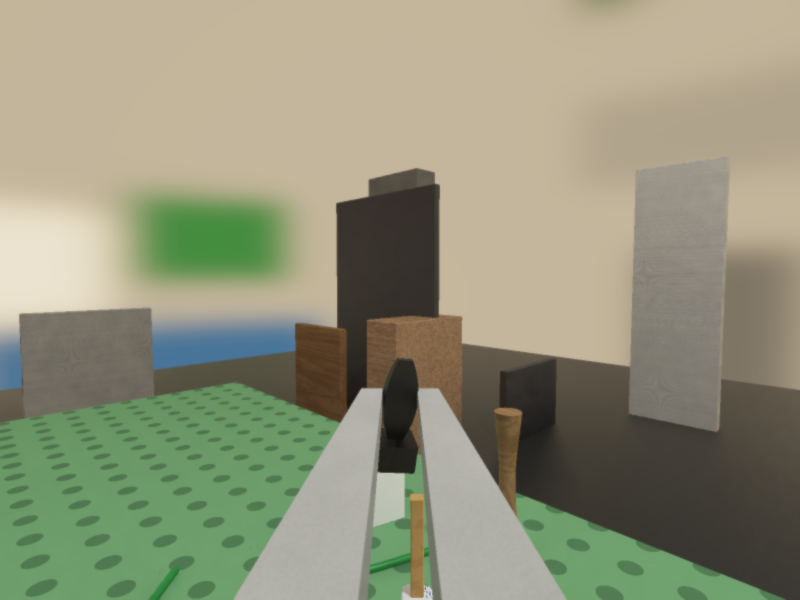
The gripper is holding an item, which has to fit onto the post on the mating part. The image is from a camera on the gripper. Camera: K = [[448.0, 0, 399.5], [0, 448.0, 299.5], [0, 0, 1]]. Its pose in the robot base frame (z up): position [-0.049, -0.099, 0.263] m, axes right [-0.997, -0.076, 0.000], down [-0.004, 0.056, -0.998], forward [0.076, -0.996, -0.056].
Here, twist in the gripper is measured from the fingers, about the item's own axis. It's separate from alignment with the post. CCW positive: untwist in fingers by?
-9.4°
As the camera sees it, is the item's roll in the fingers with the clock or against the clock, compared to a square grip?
against the clock
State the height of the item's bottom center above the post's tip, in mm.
17.7
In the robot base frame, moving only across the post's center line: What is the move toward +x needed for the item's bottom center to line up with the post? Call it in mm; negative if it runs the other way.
-9.1
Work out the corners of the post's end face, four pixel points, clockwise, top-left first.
[410, 494], [423, 494], [424, 500], [410, 500]
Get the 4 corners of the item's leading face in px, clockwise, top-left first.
[368, 451], [407, 453], [415, 474], [372, 472]
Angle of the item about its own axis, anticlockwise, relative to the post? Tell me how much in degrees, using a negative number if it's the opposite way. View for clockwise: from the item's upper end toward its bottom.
9.7
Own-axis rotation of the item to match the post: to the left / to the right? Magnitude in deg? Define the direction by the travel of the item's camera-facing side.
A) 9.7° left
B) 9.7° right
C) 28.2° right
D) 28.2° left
A
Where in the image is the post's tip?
[417, 497]
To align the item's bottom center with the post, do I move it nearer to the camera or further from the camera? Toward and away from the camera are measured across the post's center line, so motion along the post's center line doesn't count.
Further
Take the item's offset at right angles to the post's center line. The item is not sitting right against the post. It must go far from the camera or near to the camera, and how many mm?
Far from the camera, by 9.5 mm.
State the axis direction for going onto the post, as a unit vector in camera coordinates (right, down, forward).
[0.00, 1.00, 0.06]
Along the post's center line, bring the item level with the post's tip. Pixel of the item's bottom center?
[391, 510]
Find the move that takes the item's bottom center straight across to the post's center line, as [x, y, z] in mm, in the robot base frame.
[-9.1, -10.1, 0.0]
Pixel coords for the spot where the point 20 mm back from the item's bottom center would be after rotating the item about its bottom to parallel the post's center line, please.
[391, 408]
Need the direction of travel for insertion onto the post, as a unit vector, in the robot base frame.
[0.00, 0.00, -1.00]
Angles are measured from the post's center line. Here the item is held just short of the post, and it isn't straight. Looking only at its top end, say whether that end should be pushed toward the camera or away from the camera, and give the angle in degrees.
Away from the camera, 5.0°
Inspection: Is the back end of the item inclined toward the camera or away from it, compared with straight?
The back end is inclined 5.0° toward the camera.
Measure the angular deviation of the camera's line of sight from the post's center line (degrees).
63.0
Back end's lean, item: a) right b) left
a
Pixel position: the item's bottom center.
[391, 462]
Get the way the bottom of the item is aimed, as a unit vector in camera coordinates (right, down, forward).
[-0.13, 0.98, 0.14]
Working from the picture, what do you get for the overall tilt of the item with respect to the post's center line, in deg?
9.0
